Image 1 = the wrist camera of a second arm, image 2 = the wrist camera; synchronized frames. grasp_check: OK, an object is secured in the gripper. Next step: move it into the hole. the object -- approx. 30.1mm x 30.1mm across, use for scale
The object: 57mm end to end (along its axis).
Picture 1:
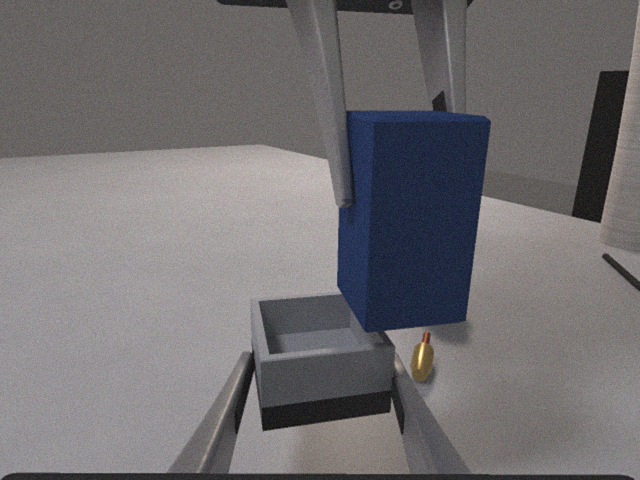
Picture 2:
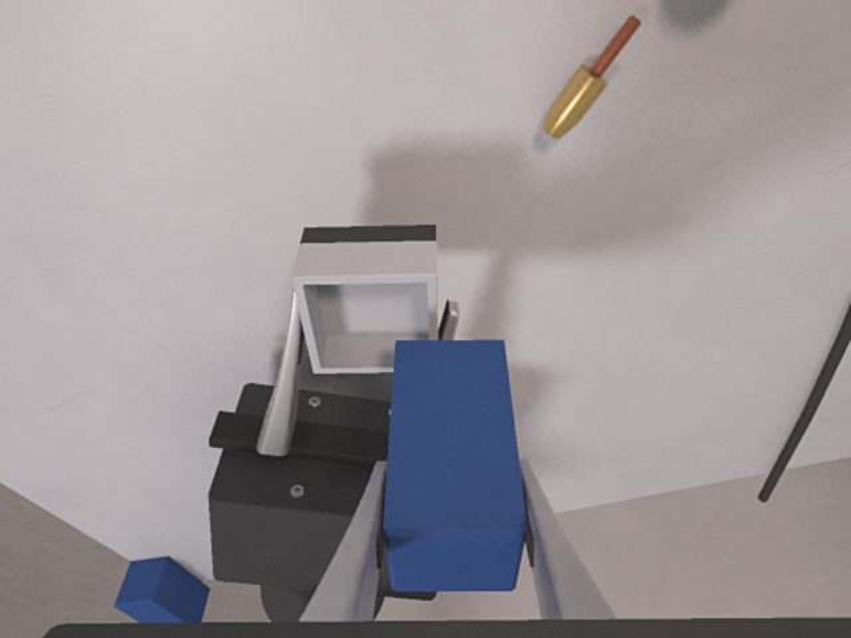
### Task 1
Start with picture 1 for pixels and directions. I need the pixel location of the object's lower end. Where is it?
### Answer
(396, 305)
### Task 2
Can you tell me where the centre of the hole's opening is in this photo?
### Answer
(315, 319)
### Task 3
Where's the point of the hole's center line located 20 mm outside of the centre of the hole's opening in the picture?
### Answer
(316, 262)
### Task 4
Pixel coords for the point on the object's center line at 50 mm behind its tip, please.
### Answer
(407, 141)
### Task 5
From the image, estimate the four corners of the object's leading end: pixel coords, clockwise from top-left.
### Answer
(341, 290), (418, 283), (459, 322), (367, 332)
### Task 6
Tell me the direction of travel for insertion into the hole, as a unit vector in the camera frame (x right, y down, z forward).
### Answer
[-0.02, 0.95, 0.31]
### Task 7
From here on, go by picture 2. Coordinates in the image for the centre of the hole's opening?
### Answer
(370, 328)
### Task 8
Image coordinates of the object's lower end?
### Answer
(449, 373)
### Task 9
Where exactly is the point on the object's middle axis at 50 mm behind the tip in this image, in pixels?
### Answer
(453, 534)
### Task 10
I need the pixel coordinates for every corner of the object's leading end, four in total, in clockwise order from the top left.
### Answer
(400, 340), (499, 339), (493, 402), (404, 402)
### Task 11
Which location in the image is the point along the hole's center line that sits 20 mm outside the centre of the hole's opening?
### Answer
(365, 380)
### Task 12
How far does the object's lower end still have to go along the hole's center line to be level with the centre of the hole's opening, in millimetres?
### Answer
8.4 mm
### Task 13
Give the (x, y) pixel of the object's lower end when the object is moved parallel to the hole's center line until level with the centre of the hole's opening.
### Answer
(448, 352)
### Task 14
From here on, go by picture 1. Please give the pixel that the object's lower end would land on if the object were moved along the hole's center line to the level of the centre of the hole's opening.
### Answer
(394, 329)
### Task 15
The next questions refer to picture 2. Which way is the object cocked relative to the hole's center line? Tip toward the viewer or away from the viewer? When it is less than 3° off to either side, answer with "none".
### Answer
none
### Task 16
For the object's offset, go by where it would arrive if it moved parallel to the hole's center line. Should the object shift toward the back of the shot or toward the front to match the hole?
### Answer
Toward the front
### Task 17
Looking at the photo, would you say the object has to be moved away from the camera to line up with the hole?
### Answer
No
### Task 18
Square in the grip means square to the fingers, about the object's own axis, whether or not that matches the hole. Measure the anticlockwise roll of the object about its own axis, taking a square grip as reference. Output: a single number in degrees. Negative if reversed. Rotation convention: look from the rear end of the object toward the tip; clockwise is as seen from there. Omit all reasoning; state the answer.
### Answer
-1
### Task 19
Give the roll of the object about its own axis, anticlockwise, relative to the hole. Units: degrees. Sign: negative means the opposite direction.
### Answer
0
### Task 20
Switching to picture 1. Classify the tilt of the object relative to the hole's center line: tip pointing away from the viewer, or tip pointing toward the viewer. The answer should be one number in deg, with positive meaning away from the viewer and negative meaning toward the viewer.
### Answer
0
